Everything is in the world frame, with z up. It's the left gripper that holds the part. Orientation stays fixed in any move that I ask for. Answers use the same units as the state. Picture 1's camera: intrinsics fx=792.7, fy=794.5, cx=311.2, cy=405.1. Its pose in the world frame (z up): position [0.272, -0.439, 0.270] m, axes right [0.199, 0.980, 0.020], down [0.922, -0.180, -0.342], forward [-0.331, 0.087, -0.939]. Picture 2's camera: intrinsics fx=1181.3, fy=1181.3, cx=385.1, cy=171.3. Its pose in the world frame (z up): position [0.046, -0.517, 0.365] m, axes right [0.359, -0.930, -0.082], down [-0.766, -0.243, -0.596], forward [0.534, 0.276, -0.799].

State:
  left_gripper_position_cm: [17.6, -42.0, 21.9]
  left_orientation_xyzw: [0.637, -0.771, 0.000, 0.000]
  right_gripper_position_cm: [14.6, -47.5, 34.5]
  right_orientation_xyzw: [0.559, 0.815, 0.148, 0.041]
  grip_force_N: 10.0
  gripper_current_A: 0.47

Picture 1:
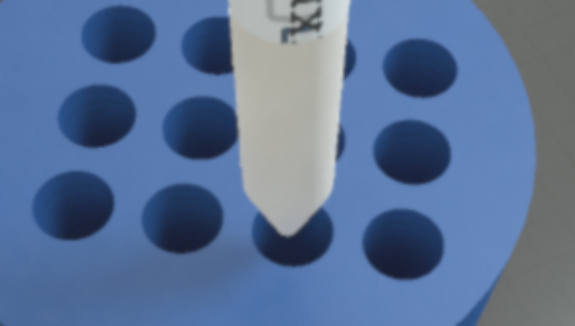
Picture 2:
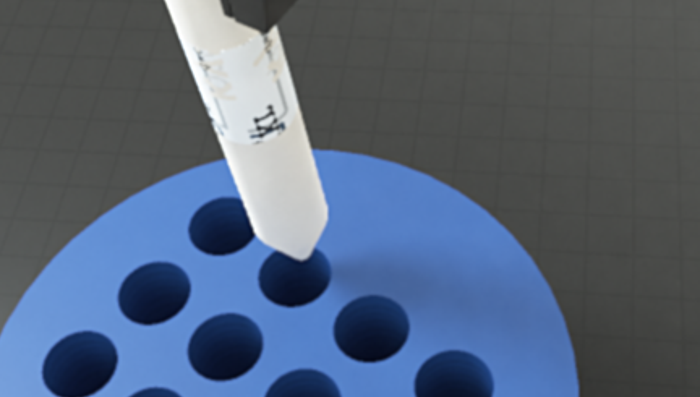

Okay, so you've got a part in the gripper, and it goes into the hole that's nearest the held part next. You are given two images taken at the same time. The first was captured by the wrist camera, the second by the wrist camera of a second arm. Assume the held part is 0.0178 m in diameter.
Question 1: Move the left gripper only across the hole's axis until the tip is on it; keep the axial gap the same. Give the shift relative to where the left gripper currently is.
[-0.3, 0.2, 0.0]
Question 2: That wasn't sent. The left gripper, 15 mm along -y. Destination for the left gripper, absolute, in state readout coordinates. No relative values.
[17.6, -43.5, 21.9]
